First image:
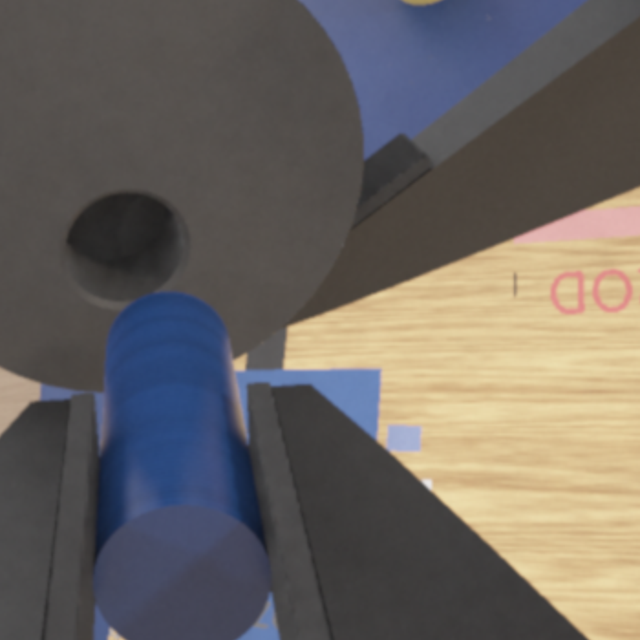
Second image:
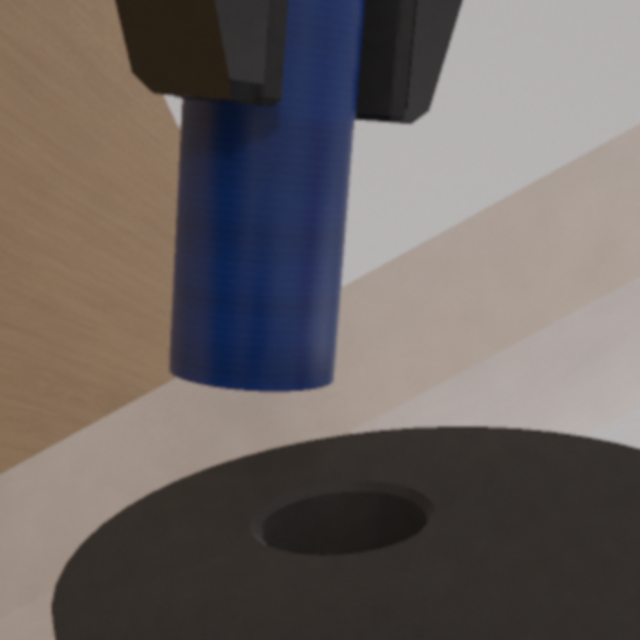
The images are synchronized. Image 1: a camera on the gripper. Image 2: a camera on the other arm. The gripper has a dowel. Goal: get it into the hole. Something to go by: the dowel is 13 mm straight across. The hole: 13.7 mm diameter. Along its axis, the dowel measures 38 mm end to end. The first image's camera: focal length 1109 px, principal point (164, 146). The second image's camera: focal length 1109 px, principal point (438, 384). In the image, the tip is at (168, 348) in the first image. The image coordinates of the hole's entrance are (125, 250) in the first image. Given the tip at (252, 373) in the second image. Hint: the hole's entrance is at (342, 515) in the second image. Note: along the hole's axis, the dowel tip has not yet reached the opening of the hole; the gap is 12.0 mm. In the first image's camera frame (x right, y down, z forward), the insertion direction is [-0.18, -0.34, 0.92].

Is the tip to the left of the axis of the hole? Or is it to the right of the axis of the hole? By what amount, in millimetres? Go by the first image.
Right, 0.8 mm
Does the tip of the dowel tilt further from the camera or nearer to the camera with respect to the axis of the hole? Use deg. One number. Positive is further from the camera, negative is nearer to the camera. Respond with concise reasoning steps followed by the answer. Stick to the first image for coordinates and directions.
Tip at (168, 348)
30 mm back along its center line: (178, 518)
If it were straight, that would be at (236, 536)
The difference has a component of 33.2 px nearer to the camera
At about 9.98 px/mm, that's 33.2 / 9.98 = 3.3 mm
Its rear end leans asin(3.3 / 30) = 6° that way, so its tip points further from the camera
Answer: +6
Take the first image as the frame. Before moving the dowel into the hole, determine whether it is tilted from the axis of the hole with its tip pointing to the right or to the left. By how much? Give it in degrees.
Right, 7°
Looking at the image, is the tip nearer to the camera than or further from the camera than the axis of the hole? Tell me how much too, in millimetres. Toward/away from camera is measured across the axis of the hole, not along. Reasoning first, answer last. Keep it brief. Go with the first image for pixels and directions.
The first image: tip at (168, 348), hole at (125, 250)
The second image: tip at (252, 373), hole at (342, 515)
Let g be the gap along the axis, d the offset away from the first image's camera, and s the offset to the right in the first image
s ≈ 0.8 mm
In the first image it looks 11.2 mm out along the axis: 0.45 g + 0.89 d - 0.01 s = 11.2
In the second image it looks 11.8 mm out along the axis: 0.92 g + 0.16 d - 0.36 s = 11.8
Solving: g = 12.0 mm, d = 6.5 mm
Answer: Further, 6.5 mm
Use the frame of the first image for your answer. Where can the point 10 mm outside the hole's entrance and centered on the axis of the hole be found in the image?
(139, 290)
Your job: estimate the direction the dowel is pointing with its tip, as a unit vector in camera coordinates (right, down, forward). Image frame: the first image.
[-0.02, -0.28, 0.96]
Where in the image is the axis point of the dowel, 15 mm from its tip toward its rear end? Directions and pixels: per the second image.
(264, 183)
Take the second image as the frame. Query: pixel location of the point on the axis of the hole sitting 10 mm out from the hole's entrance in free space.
(333, 398)
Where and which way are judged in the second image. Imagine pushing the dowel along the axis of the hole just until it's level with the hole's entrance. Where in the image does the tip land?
(266, 512)
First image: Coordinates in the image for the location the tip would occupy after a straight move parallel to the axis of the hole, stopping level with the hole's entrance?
(149, 295)
